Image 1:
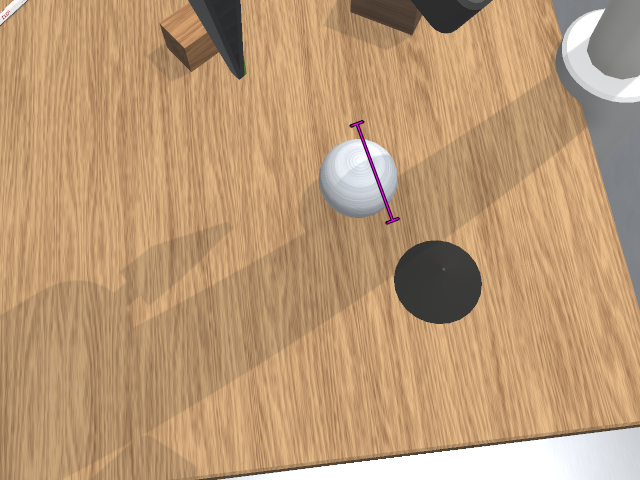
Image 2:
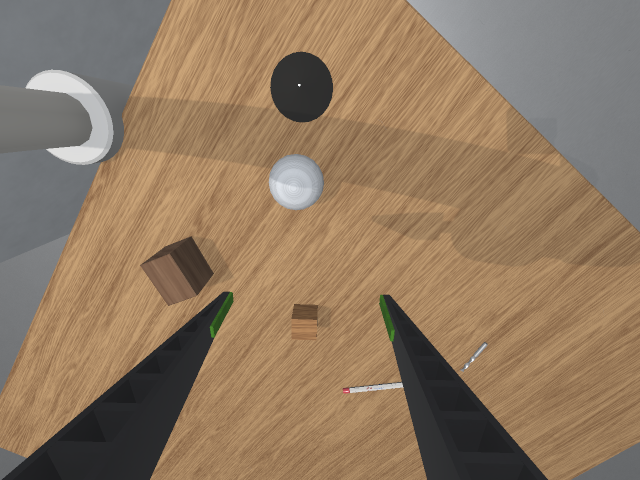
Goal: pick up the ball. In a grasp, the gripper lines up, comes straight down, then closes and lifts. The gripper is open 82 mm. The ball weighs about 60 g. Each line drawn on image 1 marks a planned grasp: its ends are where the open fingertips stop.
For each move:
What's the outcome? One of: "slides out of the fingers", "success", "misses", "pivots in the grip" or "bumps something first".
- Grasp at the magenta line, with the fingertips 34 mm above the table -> success
